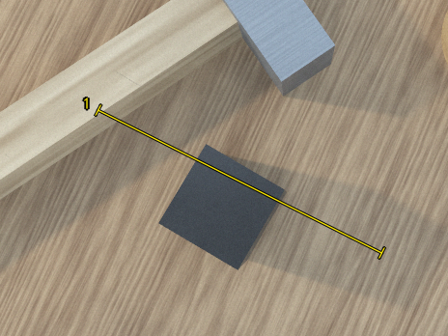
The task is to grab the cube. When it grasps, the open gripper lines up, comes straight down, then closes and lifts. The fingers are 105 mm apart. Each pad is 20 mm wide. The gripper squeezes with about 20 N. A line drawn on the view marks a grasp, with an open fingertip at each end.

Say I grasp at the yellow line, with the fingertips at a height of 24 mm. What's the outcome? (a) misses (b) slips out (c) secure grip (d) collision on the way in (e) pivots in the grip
c
